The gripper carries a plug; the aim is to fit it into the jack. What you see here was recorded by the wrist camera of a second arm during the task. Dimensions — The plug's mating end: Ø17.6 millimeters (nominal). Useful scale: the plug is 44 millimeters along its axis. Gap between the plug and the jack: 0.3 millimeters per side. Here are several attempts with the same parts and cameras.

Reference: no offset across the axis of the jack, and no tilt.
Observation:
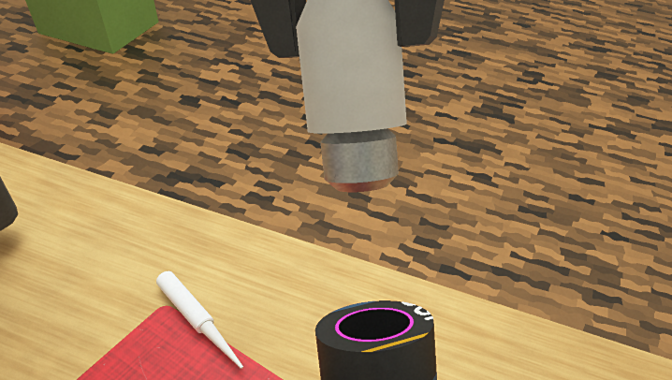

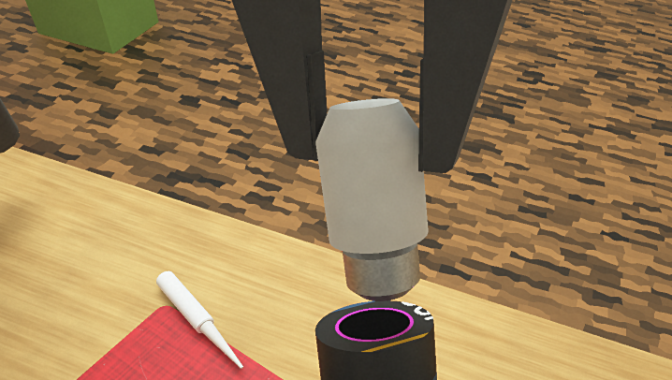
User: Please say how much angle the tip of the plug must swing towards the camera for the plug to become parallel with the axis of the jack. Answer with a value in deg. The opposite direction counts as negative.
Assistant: 4
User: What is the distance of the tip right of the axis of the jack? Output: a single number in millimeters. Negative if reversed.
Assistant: 3
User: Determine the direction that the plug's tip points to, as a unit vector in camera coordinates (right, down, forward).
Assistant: [0.10, 0.94, 0.32]

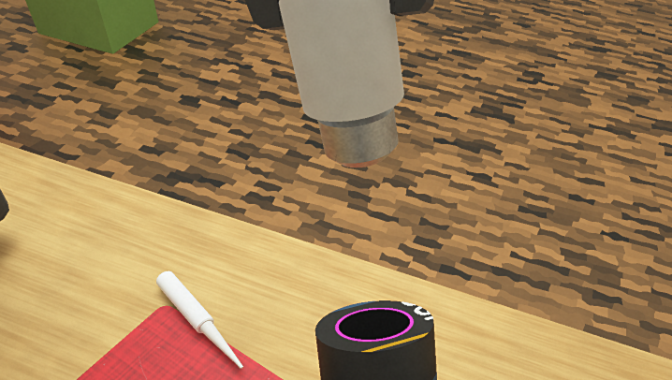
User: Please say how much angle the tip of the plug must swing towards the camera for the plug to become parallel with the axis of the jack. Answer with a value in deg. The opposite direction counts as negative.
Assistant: 20
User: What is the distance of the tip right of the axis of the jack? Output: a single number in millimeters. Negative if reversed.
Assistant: 1
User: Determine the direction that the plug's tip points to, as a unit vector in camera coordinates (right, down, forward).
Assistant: [0.14, 0.82, 0.56]

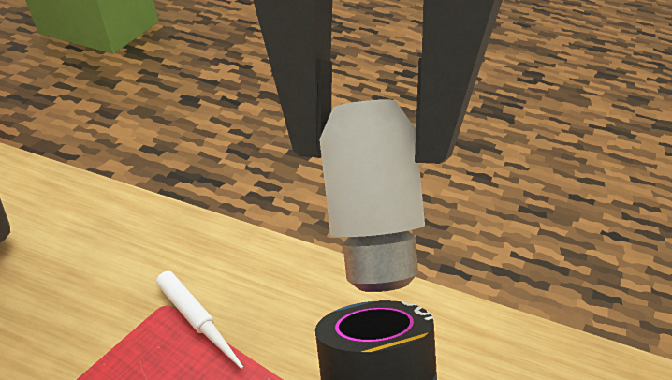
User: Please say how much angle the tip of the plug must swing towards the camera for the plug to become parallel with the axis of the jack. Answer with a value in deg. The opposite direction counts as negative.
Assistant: -9
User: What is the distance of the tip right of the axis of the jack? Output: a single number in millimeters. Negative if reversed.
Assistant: 3
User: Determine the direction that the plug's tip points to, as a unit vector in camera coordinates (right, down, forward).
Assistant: [0.10, 0.99, 0.10]

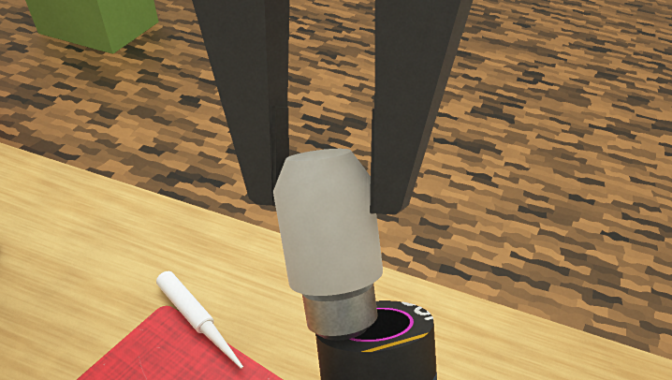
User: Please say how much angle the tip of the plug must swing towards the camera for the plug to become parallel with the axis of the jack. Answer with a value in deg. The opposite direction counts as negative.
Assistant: 1
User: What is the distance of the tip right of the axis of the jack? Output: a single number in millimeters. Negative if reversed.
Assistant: -8
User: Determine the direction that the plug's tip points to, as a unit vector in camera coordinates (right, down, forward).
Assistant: [0.11, 0.95, 0.28]

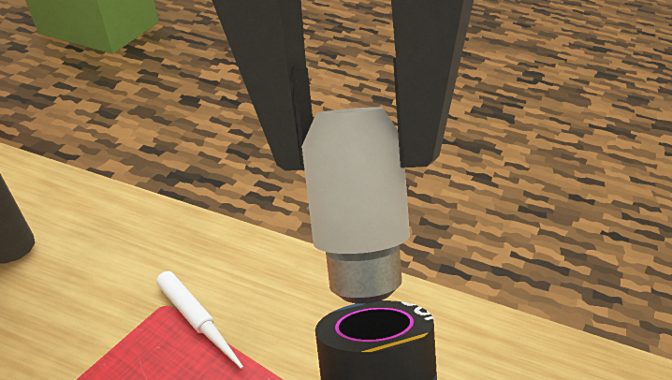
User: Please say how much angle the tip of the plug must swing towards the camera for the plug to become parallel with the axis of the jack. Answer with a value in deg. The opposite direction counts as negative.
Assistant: 0
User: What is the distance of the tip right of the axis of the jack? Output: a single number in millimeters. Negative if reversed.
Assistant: -1
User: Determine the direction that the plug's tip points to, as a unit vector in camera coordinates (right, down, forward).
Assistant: [0.08, 0.96, 0.26]

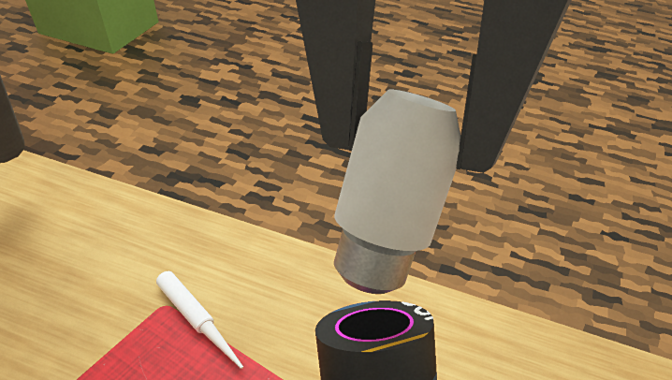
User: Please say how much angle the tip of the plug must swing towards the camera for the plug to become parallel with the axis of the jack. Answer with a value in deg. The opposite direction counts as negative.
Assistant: 7
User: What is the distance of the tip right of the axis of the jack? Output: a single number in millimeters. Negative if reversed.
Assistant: -1
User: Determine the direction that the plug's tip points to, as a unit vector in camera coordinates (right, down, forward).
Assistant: [-0.27, 0.90, 0.34]

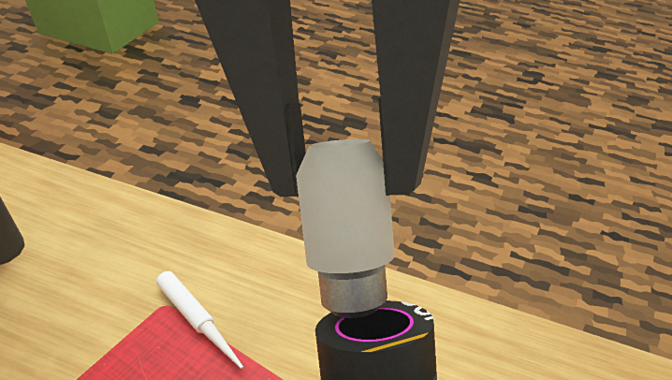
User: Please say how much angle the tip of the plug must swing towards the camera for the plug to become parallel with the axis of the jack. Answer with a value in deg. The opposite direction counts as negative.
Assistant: 0
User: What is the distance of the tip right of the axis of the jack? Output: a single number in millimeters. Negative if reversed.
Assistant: -5
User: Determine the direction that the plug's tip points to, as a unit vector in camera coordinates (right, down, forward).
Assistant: [0.08, 0.96, 0.25]
